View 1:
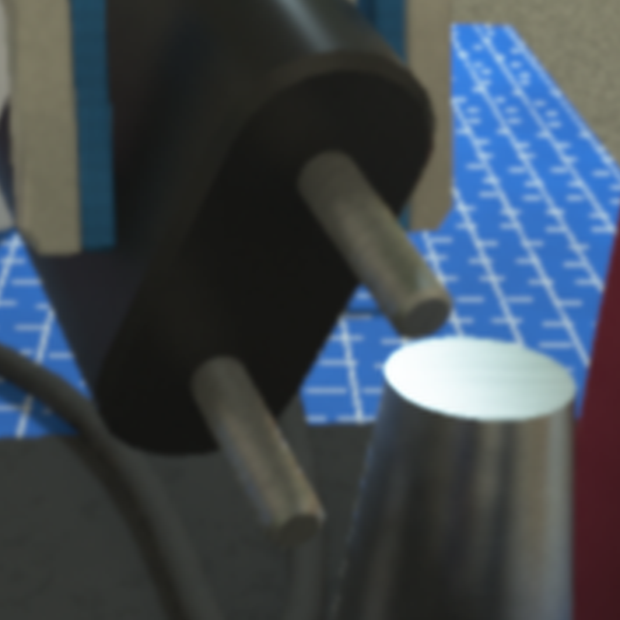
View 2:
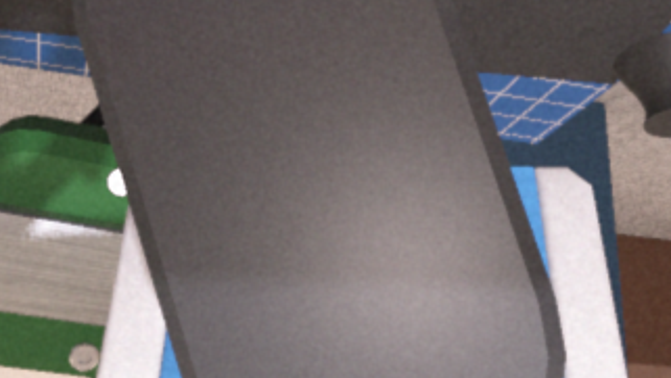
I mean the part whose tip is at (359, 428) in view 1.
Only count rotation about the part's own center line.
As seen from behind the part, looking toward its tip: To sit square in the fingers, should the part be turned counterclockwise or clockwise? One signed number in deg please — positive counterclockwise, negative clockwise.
-18.2
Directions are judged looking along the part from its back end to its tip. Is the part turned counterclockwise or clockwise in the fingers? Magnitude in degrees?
Counterclockwise, 18.2°
